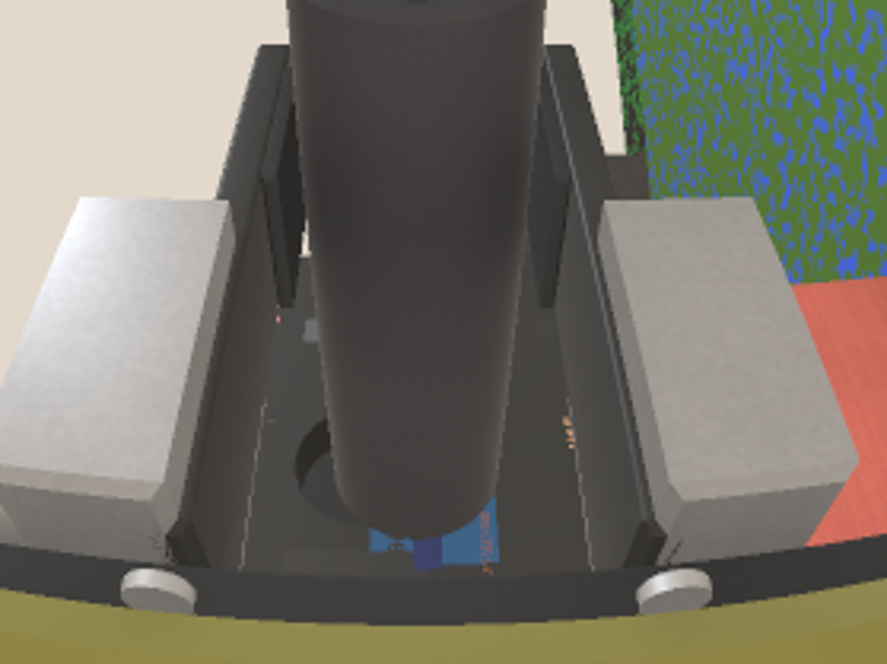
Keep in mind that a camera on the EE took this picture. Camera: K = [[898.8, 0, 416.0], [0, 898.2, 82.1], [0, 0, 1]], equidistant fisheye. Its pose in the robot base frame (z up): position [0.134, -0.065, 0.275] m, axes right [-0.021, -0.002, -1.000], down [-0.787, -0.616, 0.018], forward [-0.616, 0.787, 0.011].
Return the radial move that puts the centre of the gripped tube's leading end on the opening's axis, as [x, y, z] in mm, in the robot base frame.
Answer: [-1.0, 8.7, 9.0]
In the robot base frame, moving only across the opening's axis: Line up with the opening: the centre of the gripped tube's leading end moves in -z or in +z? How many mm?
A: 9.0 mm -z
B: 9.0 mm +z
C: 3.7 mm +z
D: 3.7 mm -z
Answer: B
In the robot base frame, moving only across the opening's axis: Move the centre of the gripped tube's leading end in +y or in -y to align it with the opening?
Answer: +y
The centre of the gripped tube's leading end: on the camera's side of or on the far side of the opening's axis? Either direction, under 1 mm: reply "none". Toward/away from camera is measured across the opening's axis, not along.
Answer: camera's side
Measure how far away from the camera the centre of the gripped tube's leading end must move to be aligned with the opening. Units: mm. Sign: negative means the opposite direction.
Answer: 9.4
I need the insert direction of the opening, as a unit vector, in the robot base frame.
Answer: [-0.99, -0.11, 0.00]
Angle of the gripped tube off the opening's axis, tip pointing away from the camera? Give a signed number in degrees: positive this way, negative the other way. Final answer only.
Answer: 1.0
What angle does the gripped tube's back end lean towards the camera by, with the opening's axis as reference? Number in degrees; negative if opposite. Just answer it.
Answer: 1.0
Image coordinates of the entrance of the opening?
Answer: (370, 463)
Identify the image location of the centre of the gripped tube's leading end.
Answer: (416, 470)
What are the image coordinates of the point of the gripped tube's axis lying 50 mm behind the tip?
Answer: (416, 271)
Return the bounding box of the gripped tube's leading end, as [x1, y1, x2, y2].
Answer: [335, 408, 497, 538]
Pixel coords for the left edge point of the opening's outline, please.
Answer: (294, 466)
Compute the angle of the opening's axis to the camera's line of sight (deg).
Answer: 34.3°
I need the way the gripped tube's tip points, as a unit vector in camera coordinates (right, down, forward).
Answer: [0.00, 0.84, 0.54]
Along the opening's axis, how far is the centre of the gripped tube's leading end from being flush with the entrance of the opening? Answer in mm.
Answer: 10.4 mm
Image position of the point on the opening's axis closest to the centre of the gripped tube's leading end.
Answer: (366, 431)
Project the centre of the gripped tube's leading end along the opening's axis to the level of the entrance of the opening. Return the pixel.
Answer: (417, 500)
